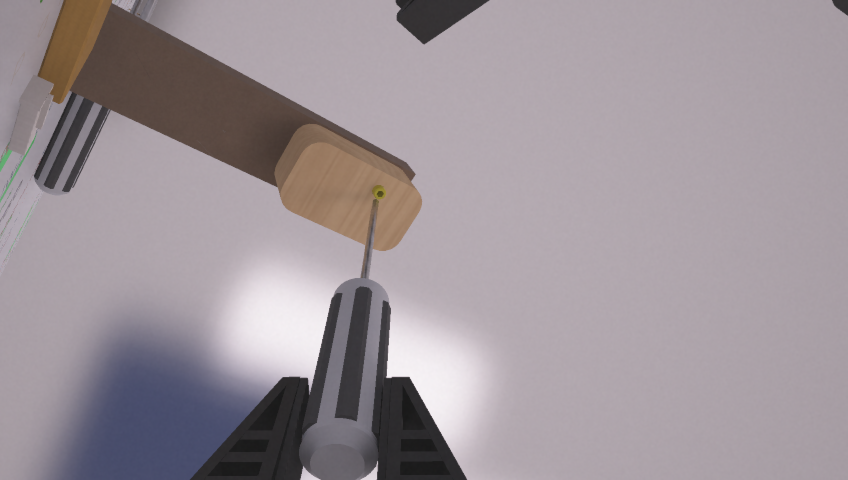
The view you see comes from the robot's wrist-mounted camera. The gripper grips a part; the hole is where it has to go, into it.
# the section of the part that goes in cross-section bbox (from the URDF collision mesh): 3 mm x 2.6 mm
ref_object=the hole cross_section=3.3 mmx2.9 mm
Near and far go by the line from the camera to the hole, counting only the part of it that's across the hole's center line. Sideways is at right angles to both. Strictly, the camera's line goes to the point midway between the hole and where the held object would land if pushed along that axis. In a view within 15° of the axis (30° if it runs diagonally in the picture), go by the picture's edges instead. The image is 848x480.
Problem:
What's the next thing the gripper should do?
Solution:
Tilt the part's tail end 13.9° right and 8.4° away from the camera, pivoting on its tip. Roll it 13.7° clockwise, as seen from its tail end. Shift the part 3.5 mm right and 1.8 mm towards the camera. Then slide it straight in.

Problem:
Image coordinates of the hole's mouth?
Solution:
(380, 193)

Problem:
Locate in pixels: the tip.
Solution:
(375, 201)

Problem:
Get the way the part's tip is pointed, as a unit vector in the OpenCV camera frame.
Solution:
[-0.01, -0.44, 0.90]

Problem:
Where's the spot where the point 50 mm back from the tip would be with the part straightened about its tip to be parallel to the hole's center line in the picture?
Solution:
(405, 252)

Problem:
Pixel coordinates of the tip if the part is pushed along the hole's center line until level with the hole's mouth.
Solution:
(375, 201)

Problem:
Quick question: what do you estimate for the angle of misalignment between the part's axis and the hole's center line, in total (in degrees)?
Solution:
16.2°
